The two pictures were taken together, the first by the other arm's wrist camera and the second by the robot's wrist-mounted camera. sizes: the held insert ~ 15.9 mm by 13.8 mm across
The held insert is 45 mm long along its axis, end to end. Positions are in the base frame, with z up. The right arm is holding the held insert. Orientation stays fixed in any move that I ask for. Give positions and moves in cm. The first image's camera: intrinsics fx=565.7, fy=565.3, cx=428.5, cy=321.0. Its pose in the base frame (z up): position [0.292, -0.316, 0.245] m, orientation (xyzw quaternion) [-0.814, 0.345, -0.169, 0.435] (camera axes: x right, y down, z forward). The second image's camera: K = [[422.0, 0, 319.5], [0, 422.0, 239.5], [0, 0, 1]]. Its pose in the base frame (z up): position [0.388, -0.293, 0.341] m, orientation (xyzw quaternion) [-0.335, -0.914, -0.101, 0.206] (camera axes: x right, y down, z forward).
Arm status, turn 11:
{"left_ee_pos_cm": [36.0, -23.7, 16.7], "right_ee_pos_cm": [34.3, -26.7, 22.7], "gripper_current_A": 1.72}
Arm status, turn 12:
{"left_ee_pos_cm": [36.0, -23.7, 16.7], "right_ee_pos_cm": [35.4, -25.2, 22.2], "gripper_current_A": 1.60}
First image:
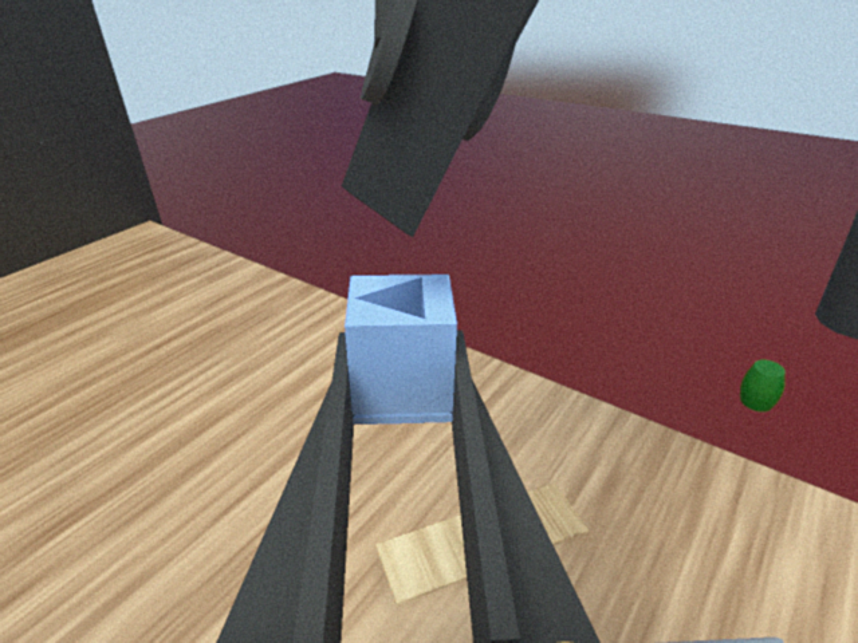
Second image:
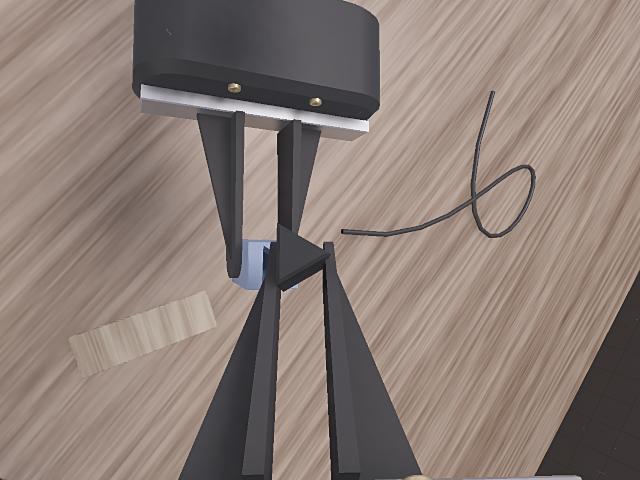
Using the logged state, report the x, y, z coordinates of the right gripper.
[35.4, -25.2, 22.2]
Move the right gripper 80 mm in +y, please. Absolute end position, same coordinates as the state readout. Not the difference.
[35.4, -17.2, 22.2]
